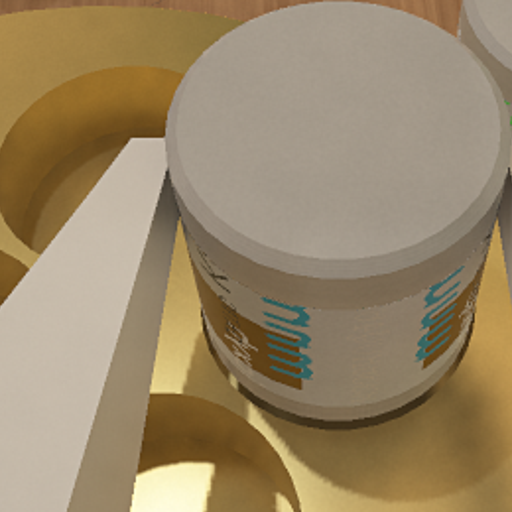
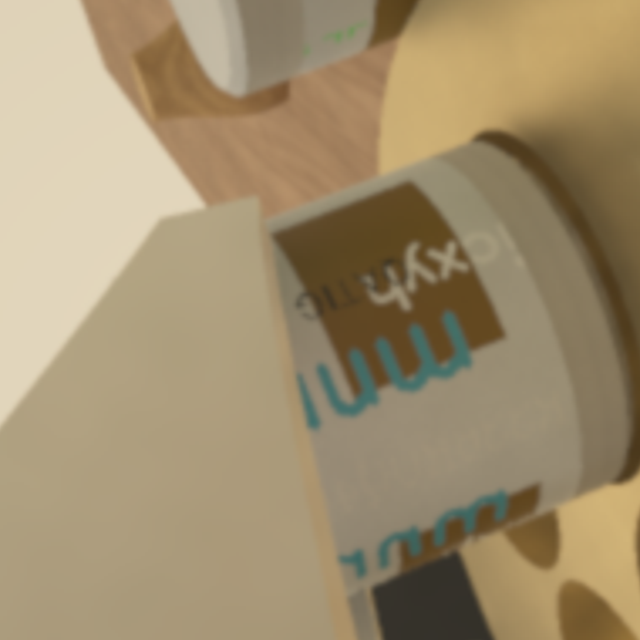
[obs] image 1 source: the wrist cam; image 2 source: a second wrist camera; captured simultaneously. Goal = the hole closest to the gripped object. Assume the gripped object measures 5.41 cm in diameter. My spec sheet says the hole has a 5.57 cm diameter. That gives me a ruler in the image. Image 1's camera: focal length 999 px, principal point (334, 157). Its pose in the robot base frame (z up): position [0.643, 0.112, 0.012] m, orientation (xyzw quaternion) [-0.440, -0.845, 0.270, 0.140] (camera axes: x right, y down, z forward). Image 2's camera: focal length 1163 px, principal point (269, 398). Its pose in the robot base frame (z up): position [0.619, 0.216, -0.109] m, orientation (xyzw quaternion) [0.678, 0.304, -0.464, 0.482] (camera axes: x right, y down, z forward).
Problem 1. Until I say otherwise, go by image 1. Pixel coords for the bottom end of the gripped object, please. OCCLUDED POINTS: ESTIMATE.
(337, 295)
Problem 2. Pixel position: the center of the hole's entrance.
(337, 296)
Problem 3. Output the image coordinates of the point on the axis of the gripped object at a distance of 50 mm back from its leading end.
(338, 150)
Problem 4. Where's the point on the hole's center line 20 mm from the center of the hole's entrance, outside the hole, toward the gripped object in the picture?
(338, 246)
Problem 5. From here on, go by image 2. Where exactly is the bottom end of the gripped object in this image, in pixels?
(539, 312)
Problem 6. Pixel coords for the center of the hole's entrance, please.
(544, 310)
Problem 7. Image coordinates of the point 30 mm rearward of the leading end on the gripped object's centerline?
(354, 387)
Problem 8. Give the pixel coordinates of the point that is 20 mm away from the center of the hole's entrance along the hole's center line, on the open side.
(421, 360)
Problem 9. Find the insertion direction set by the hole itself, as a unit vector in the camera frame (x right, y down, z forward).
[0.92, -0.37, 0.10]
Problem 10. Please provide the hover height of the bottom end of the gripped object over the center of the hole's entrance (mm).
0.7 mm
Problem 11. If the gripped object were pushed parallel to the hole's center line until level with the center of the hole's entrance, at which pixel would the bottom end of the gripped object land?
(544, 310)
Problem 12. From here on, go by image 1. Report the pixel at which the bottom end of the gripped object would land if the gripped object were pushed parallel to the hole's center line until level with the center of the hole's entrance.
(337, 296)
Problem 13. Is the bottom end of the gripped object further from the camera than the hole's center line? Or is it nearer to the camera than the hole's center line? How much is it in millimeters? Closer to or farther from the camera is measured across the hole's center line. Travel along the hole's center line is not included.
0.0 mm
